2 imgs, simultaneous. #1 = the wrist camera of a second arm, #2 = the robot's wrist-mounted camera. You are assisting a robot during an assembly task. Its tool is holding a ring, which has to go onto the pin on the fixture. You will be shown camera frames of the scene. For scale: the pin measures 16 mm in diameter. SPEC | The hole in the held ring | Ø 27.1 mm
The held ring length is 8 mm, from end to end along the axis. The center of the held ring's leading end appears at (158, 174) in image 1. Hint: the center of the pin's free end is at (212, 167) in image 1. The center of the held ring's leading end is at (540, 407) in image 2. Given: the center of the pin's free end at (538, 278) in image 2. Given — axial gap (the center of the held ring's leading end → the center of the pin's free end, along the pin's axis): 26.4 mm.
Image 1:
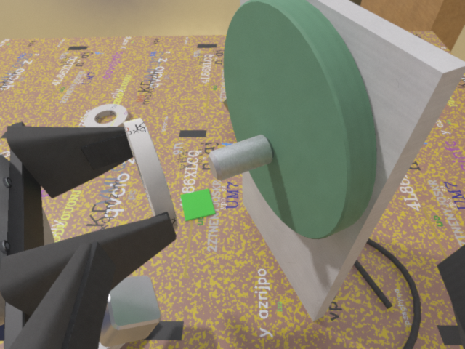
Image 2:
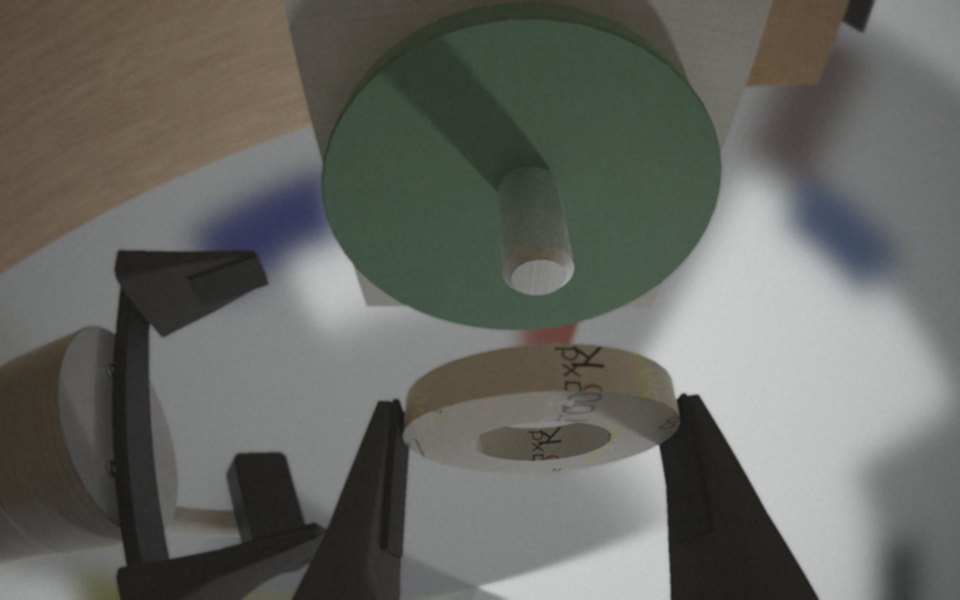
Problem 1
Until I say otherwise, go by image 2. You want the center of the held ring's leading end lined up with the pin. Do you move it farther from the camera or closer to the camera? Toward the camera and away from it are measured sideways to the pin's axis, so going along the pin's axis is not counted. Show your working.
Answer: Image 2: leading end at (540, 407), pin at (538, 278)
Image 1: leading end at (158, 174), pin at (212, 167)
Let g be the gap along the axis, d the offset away from image 2's camera, and s the offset to the right in image 2
s ≈ -2.0 mm
In image 2 it looks 25.7 mm out along the axis: 0.77 g + 0.64 d + 0.01 s = 25.7
In image 1 it looks 24.5 mm out along the axis: 0.98 g - 0.13 d + 0.16 s = 24.5
Solving: g = 26.4 mm, d = 8.4 mm
Final answer: Closer

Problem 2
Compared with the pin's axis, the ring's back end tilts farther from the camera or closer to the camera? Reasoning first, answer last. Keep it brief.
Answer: If it were straight, the ring would be seen about 67° from end-on
It's seen about 69° from end-on
Its back end leans 69 - 67 = 2° farther from the camera, so its leading end points closer to the camera
Final answer: Farther

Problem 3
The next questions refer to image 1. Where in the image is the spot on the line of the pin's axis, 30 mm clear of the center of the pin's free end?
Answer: (154, 187)

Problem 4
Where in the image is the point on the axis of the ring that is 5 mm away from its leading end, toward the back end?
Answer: (148, 177)

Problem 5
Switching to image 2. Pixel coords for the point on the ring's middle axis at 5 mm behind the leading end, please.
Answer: (541, 430)

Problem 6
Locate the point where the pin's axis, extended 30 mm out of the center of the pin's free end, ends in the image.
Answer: (550, 406)

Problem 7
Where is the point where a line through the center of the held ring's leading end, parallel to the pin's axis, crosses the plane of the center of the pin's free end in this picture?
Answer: (532, 302)

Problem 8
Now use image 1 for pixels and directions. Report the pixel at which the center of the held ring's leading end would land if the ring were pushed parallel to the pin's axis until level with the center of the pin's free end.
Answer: (211, 156)

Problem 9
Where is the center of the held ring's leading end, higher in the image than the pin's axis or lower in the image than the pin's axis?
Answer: Higher

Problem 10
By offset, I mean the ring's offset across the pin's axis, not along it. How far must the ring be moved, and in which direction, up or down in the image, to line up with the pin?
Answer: 5.4 mm down
